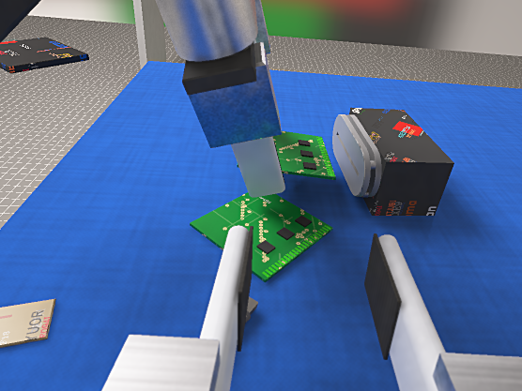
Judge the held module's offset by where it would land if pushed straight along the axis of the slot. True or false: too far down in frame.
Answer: True

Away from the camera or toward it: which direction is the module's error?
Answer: Toward the camera.

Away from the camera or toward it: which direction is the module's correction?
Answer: Away from the camera.

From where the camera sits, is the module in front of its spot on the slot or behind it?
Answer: in front

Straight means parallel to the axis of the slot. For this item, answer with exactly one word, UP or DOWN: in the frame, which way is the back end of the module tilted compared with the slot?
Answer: UP

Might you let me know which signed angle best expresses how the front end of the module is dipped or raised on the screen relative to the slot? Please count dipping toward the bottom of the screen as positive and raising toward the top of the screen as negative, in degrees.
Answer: +6°
